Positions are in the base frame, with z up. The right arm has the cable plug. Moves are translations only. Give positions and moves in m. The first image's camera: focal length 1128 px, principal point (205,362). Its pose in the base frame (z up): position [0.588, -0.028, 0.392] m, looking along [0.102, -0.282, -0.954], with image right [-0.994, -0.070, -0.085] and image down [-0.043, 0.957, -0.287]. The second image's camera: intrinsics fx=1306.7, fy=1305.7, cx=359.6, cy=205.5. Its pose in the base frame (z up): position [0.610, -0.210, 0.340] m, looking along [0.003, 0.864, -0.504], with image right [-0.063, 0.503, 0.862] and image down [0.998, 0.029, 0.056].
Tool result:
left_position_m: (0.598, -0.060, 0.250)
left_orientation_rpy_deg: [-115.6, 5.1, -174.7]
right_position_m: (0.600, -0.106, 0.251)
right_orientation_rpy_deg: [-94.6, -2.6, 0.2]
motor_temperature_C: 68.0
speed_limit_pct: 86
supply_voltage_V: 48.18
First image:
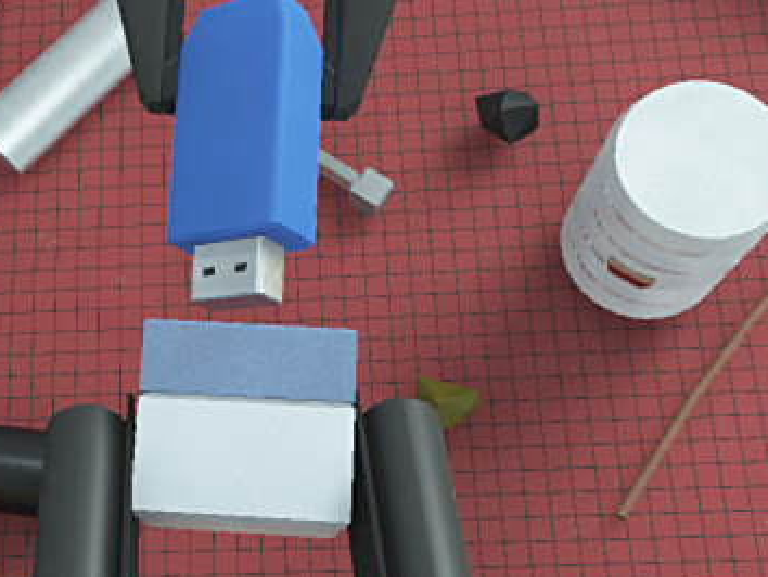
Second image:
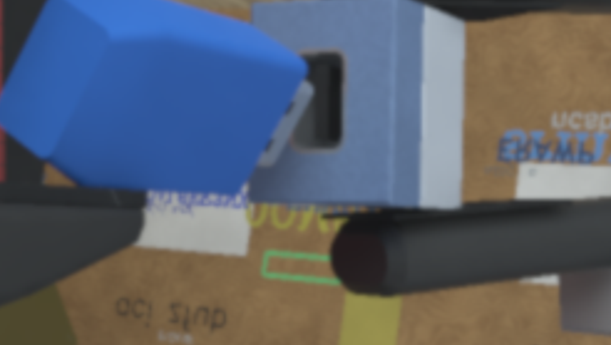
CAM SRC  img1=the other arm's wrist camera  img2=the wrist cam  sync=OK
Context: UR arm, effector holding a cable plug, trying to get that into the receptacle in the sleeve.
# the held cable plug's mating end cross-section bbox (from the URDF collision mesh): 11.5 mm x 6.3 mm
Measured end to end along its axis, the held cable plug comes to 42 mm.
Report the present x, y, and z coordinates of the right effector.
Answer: (0.600, -0.106, 0.251)
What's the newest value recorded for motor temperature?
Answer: 68.0 C
